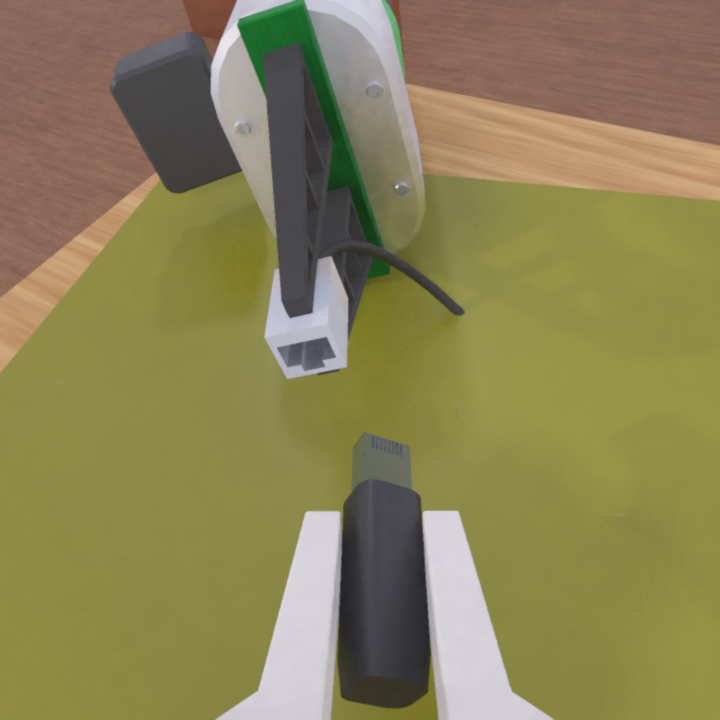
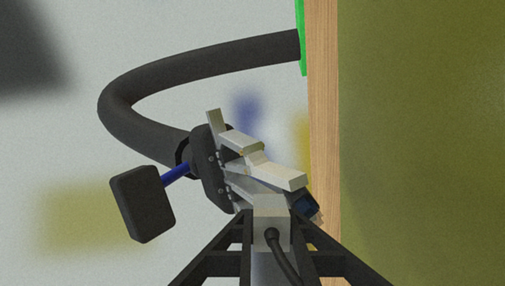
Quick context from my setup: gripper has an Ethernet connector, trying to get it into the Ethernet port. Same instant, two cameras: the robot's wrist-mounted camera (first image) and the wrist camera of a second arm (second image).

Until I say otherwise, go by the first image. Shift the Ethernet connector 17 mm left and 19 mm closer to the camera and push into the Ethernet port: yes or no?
No. Swing the Ethernet connector's tail end 3° farther from the camera, pivoting on its leading end. Twist it 41° counterclockwise, as seen from its tail end. Then make that move, and slide it straight in.
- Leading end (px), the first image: [381, 446]
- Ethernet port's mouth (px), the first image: [306, 352]
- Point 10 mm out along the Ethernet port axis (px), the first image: [303, 385]
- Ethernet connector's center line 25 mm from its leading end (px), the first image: [382, 541]
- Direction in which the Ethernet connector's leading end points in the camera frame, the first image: [0.01, -0.68, 0.73]
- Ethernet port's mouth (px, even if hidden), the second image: [268, 208]
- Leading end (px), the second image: [312, 219]
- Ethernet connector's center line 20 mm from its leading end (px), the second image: [303, 203]
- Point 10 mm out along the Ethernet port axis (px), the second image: [267, 200]
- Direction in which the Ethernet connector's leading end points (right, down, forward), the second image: [0.05, 0.18, -0.98]
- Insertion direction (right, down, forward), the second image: [0.00, 0.18, -0.98]
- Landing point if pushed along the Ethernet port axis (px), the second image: [317, 230]
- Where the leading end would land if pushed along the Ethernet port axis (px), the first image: [380, 408]
